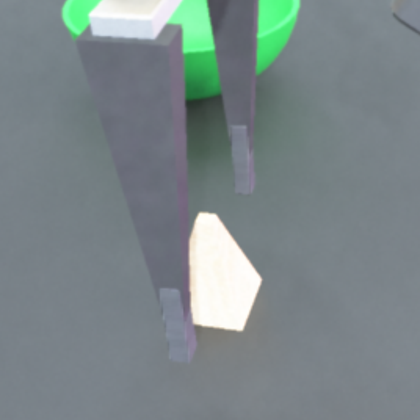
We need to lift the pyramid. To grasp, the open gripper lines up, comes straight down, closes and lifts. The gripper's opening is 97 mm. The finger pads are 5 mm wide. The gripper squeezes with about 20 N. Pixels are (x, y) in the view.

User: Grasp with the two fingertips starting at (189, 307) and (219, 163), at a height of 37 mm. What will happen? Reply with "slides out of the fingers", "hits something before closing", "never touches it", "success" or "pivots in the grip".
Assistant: success
